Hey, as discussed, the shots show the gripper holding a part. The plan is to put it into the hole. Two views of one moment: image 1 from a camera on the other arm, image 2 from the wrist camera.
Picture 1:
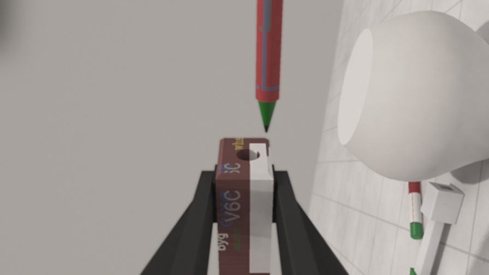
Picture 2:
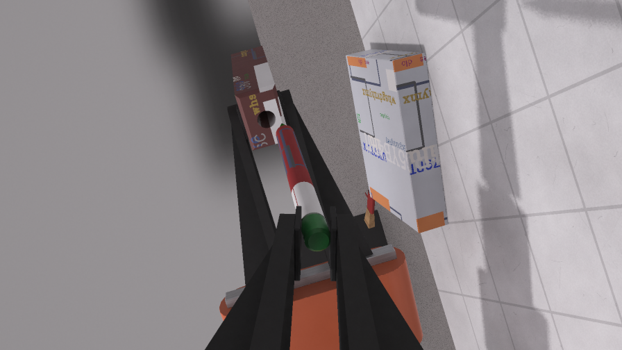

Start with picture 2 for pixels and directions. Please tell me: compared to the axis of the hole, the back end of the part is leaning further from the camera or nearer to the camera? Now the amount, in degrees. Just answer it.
nearer, 0.8°

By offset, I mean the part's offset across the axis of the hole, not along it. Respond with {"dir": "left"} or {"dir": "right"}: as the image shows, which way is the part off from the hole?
{"dir": "right"}

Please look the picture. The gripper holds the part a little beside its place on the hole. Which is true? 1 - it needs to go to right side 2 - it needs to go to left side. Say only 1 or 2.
2

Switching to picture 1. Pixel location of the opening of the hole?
(248, 154)

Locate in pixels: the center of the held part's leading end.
(266, 132)

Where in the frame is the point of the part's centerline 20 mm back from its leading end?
(267, 80)

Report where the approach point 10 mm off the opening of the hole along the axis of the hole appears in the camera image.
(248, 131)

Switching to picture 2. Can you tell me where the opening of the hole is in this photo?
(266, 119)

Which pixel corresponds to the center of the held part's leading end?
(282, 124)

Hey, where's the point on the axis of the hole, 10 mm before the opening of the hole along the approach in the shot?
(268, 126)

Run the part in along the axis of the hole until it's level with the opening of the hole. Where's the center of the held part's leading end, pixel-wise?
(279, 117)

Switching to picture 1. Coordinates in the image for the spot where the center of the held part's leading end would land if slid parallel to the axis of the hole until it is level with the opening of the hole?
(265, 155)
